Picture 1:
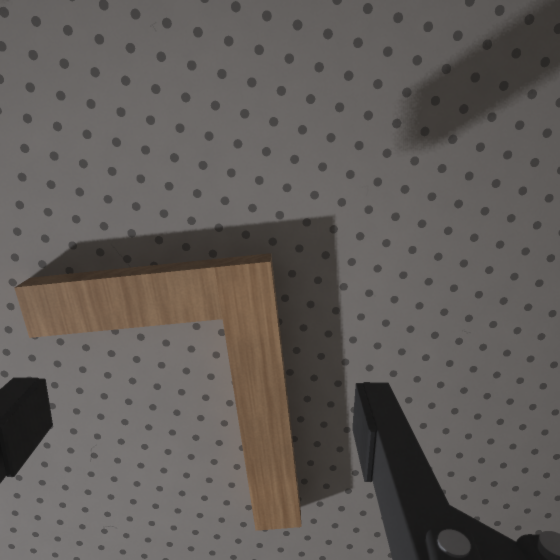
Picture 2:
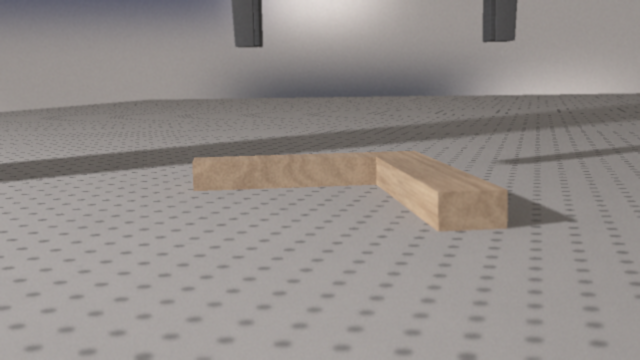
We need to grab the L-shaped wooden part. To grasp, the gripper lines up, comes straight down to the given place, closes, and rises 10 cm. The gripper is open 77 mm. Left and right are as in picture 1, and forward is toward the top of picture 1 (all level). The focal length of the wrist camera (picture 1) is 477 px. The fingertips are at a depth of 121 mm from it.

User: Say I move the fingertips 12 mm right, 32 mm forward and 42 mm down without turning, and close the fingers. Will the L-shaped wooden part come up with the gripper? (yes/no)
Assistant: no

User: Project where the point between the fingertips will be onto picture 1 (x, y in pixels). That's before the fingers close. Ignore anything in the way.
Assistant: (256, 242)

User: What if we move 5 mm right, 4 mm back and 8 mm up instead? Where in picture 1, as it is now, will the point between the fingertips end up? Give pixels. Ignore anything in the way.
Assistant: (220, 437)

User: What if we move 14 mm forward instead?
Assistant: (199, 355)
